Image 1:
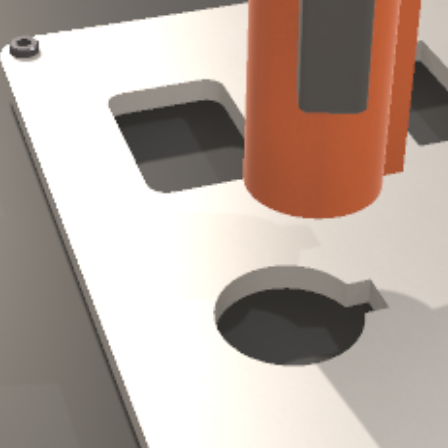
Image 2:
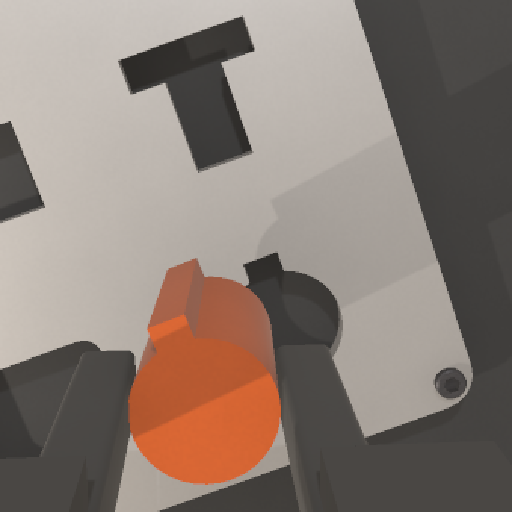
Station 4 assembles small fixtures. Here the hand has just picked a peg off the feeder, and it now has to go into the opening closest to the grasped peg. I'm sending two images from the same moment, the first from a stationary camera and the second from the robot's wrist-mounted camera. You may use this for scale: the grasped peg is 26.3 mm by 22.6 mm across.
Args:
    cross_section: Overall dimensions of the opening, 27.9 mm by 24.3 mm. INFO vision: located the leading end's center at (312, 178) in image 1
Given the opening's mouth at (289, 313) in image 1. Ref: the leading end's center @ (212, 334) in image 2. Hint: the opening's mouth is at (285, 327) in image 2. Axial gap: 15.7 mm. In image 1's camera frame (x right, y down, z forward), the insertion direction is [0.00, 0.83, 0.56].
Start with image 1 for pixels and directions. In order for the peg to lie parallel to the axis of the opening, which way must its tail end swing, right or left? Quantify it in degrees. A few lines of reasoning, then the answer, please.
Leading end at (312, 178)
10 mm back along its center line: (315, 126)
If it were straight, that would be at (315, 127)
The difference has a component of 0.9 px right
At about 6.31 px/mm, that's 0.9 / 6.31 = 0.1 mm
Its tail end leans asin(0.1 / 10) = 1° that way, so its leading end points left
=> 1° left
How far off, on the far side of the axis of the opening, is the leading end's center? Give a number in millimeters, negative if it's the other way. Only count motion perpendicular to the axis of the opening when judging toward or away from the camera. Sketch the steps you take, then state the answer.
Image 1: leading end at (312, 178), opening at (289, 313)
Image 2: leading end at (212, 334), opening at (285, 327)
Let g be the gap along the axis, d the offset away from image 1's camera, and s the offset to the right in image 1
s ≈ 2.8 mm
In image 1 it looks 22.0 mm out along the axis: 0.75 g + 0.66 d - 0.01 s = 22.0
In image 2 it looks -13.7 mm across the axis (right is positive): -0.95 d + 0.32 s = -13.7
Solving: g = 15.9 mm, d = 15.4 mm
=> 15.4
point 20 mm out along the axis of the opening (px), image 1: (293, 213)
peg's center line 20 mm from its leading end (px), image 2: (208, 369)
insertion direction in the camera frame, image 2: [-0.06, -0.18, 0.98]
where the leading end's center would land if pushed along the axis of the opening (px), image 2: (211, 311)
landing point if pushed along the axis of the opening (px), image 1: (309, 253)
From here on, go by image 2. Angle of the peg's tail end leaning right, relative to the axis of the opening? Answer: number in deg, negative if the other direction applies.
-2
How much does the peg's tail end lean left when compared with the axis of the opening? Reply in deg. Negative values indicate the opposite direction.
2
